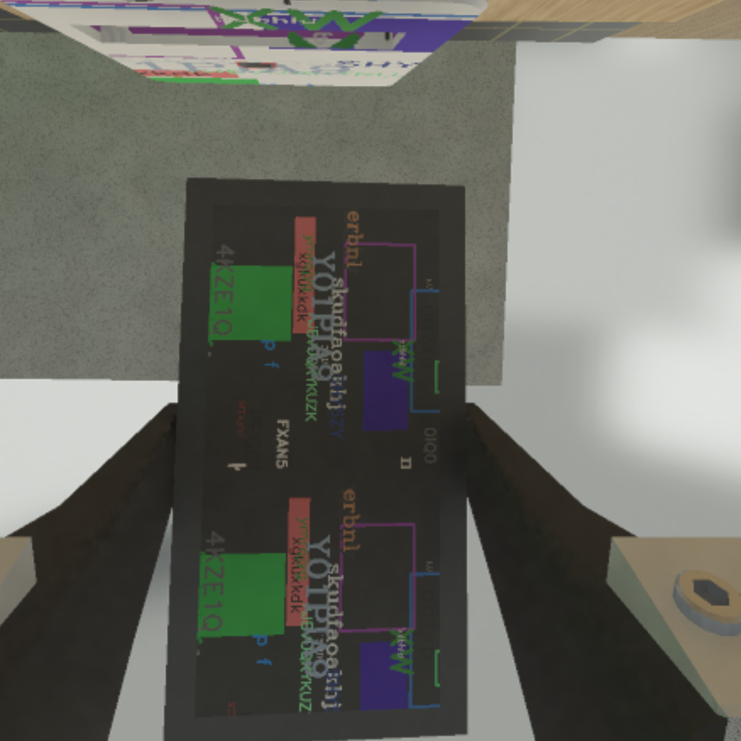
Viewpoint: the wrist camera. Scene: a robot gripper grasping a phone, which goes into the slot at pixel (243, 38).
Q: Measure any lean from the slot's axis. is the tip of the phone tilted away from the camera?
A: yes
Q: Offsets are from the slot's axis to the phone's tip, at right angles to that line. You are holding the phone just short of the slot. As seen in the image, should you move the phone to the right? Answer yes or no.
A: No
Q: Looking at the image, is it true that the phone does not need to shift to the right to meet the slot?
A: Yes
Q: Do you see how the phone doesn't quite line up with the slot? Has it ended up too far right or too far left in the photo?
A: It's ended up too far right.
